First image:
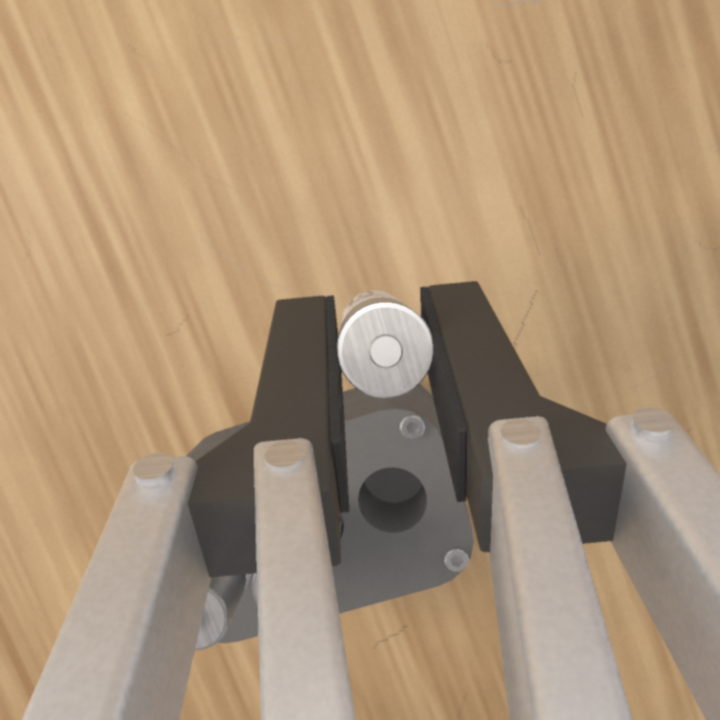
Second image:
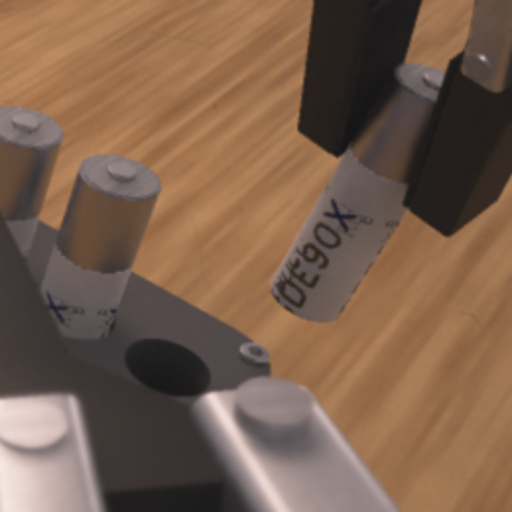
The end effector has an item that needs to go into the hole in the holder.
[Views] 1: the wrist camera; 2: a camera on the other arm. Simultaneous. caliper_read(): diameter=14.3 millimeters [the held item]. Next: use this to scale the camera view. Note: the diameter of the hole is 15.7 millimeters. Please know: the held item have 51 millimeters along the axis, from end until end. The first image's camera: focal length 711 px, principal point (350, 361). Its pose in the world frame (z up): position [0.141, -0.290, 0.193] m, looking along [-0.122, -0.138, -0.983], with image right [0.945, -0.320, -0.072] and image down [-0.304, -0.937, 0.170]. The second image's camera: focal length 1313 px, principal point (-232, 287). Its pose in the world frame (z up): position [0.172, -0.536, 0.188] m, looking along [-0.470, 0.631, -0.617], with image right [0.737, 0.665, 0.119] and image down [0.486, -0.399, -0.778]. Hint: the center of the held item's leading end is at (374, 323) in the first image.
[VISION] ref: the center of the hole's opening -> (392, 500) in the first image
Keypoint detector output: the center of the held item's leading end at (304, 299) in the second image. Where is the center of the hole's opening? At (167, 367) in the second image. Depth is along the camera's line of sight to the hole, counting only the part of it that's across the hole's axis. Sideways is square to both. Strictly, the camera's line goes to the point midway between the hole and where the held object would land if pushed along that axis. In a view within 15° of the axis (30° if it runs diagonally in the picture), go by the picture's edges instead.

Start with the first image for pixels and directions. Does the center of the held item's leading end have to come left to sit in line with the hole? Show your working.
Tip at (374, 323), hole at (392, 500)
Gap along the axis ≈ 0.7 mm
Pushed straight in, it lands at (374, 323)
Its miss has a component of 19.5 px left
Scale that way ≈ 4.5 px/mm
Offset = 19.5 / 4.5 = 4.3 mm
Answer: no
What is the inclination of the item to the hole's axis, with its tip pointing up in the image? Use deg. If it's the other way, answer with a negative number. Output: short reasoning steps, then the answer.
Tip at (374, 323)
50 mm back along its center line: (385, 350)
If it were straight, that would be at (360, 363)
The difference has a component of 12.8 px up in the image
At about 6.69 px/mm, that's 12.8 / 6.69 = 1.9 mm
Its tail end leans asin(1.9 / 50) = 2° that way, so its tip points down in the image
Answer: -2
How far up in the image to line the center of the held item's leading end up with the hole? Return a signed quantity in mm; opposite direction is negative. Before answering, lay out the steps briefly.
Tip at (374, 323), hole at (392, 500)
Gap along the axis ≈ 0.7 mm
Pushed straight in, it lands at (374, 323)
Its miss has a component of 176.9 px up in the image
Scale that way ≈ 4.38 px/mm
Offset = 176.9 / 4.38 = 40.4 mm
Answer: -40.4
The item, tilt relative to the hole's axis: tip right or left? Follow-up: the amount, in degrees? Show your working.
Tip at (374, 323)
50 mm back along its center line: (385, 350)
If it were straight, that would be at (360, 363)
The difference has a component of 24.7 px right
At about 6.78 px/mm, that's 24.7 / 6.78 = 3.6 mm
Its tail end leans asin(3.6 / 50) = 4° that way, so its tip points left
Answer: 4° left
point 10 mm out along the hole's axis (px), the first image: (391, 517)
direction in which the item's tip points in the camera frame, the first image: [0.00, -0.13, 0.99]
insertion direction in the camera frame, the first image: [0.07, -0.17, 0.98]
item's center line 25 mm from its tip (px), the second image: (365, 199)
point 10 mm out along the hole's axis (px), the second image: (185, 324)
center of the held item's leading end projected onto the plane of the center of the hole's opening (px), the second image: (303, 301)
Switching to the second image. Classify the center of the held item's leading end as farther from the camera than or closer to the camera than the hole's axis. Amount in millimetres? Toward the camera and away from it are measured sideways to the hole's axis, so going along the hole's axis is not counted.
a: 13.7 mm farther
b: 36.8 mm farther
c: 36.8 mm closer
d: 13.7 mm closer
b
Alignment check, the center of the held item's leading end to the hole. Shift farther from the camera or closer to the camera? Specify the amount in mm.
36.8 mm closer
